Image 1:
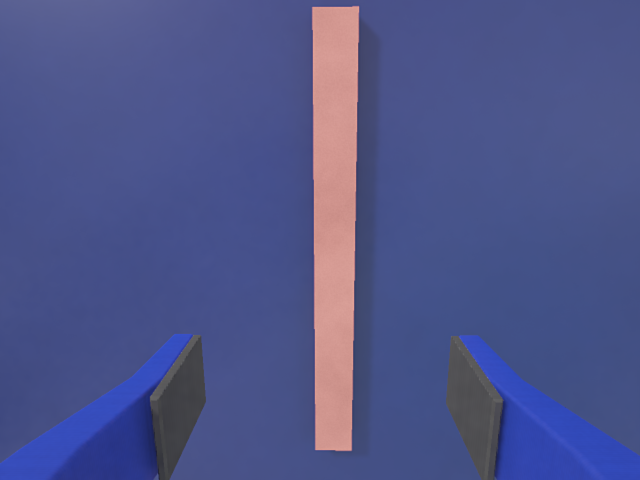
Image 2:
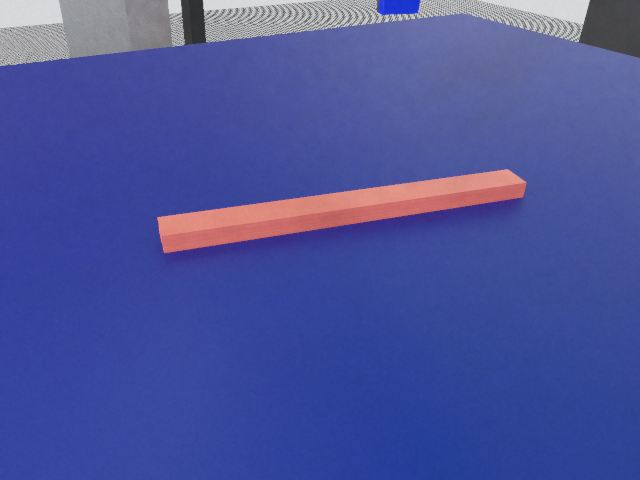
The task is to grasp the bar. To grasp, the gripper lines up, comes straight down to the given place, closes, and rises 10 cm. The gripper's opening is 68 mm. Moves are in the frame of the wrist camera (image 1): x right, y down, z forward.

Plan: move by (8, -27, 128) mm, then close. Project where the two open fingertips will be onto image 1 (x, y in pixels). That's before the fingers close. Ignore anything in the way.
(279, 254) and (393, 255)

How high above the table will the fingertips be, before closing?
16 mm

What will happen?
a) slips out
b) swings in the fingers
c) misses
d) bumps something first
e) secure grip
c

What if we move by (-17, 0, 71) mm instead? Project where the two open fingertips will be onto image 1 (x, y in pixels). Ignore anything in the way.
(210, 319) and (360, 319)

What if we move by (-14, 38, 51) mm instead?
(204, 421) and (372, 422)

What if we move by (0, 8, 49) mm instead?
(239, 349) and (409, 349)

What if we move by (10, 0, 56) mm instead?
(265, 326) and (428, 326)

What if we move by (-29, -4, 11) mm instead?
(119, 345) and (340, 346)

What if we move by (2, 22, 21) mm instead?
(228, 416) and (434, 417)

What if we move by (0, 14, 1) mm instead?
(205, 416) and (446, 418)
